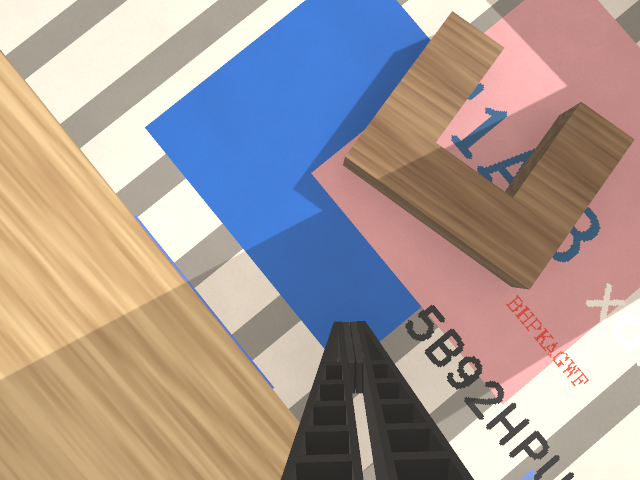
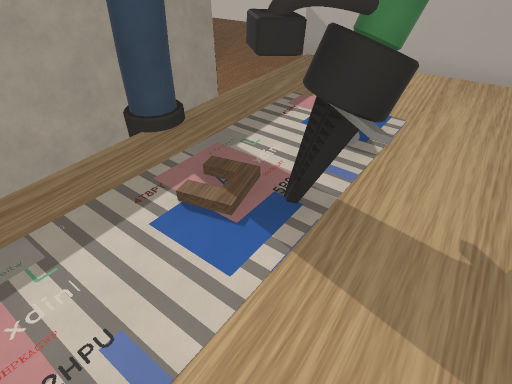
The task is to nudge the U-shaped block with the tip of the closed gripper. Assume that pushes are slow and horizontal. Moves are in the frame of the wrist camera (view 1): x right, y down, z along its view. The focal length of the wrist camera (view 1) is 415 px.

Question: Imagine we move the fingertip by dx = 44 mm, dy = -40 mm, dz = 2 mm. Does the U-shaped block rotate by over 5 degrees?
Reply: Yes.

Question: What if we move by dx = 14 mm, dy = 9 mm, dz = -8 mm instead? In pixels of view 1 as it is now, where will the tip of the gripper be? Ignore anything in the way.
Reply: (394, 370)
